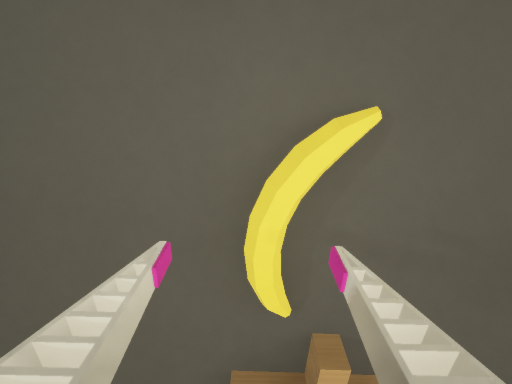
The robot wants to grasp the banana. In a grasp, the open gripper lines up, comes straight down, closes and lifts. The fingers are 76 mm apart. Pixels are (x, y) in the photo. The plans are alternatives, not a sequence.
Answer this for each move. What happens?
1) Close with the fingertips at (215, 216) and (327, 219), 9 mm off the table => It's held firmly, and lifts cleanly.
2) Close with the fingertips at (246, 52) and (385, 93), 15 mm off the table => The fingers miss it, and close on air.
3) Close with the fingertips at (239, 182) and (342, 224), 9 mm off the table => It's held firmly, and lifts cleanly.
